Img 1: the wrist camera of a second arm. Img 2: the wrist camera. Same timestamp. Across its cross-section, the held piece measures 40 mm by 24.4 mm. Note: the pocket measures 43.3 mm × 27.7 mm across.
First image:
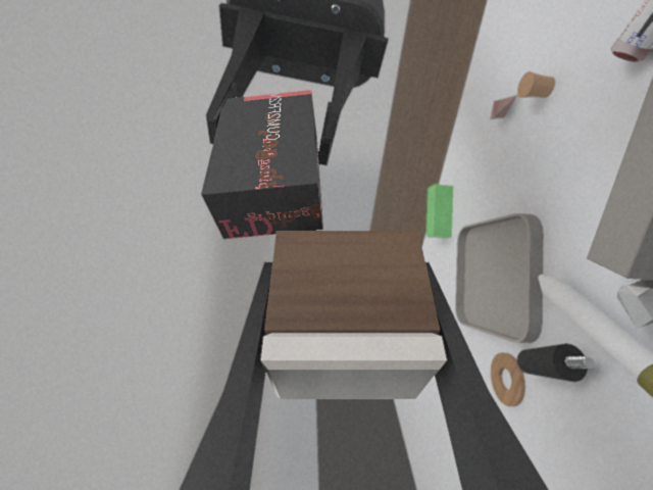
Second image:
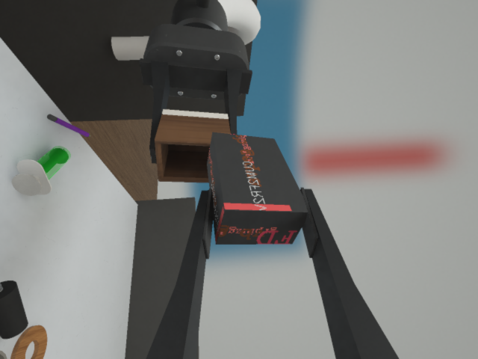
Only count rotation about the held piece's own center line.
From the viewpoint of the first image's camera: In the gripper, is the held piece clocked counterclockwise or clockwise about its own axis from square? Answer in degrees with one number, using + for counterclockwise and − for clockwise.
13
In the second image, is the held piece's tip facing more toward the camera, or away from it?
Away
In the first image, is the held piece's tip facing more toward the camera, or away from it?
Toward
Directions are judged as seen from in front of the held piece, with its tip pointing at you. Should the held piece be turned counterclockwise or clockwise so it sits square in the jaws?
Clockwise
